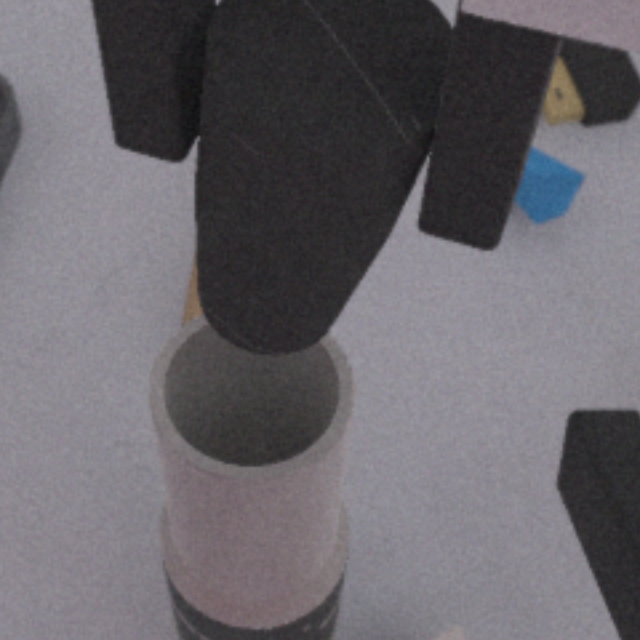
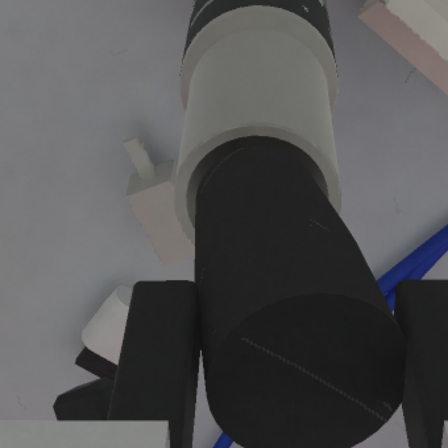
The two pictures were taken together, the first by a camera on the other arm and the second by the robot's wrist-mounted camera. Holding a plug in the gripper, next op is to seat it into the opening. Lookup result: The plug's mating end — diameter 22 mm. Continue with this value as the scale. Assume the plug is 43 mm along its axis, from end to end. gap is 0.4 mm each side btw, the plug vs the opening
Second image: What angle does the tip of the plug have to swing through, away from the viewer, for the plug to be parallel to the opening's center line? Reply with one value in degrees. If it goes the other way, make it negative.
0.3
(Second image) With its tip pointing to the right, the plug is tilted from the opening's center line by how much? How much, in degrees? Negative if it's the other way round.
-8.5
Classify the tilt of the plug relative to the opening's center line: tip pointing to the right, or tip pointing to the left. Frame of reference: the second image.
left
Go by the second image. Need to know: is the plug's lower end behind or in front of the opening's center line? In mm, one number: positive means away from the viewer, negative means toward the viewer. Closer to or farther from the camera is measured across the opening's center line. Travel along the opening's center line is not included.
-6.7
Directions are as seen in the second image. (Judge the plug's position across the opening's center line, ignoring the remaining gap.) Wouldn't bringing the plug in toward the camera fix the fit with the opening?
No
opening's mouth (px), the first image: (251, 387)
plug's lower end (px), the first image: (269, 291)
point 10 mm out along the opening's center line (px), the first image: (250, 346)
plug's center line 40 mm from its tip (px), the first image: (329, 69)
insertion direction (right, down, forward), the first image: [0.06, 0.50, 0.86]
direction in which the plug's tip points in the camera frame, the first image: [-0.08, 0.45, 0.89]
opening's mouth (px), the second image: (257, 201)
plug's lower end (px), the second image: (255, 200)
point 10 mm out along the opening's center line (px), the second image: (256, 232)
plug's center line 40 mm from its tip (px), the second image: (305, 367)
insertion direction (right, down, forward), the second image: [0.03, -0.51, 0.86]
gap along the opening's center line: 12.6 mm
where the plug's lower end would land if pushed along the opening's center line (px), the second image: (256, 162)
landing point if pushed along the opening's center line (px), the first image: (268, 345)
